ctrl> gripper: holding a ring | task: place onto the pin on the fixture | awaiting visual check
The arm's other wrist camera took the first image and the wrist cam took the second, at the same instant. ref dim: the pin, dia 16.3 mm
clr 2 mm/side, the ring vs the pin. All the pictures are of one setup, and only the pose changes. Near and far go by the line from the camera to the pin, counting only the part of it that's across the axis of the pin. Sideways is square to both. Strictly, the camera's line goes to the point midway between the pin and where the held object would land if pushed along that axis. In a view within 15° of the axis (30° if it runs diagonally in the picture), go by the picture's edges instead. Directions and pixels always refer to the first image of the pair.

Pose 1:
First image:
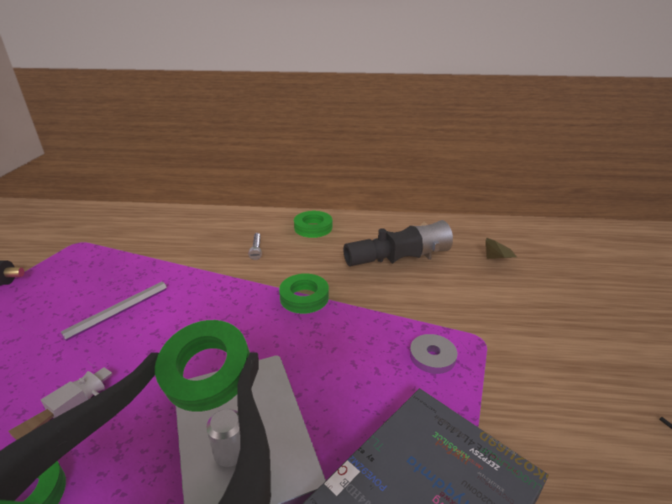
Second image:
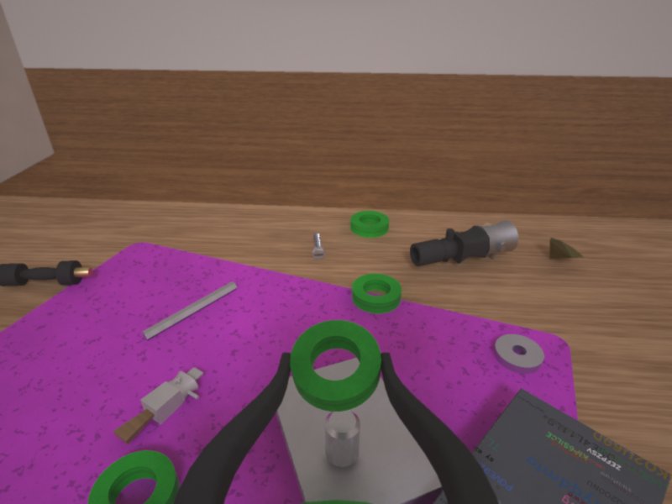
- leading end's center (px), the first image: [207, 369]
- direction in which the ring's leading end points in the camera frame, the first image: [0.05, 0.70, 0.71]
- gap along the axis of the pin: 31.9 mm

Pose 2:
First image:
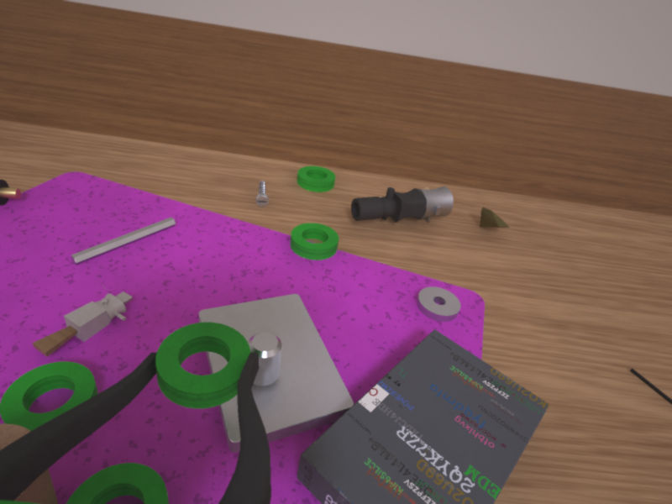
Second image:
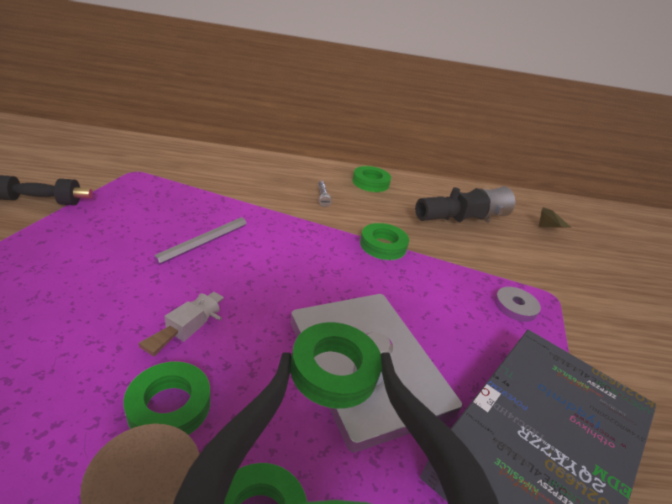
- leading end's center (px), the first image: [204, 370]
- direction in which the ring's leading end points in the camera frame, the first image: [-0.18, 0.80, 0.57]
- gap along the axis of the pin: 7.8 mm
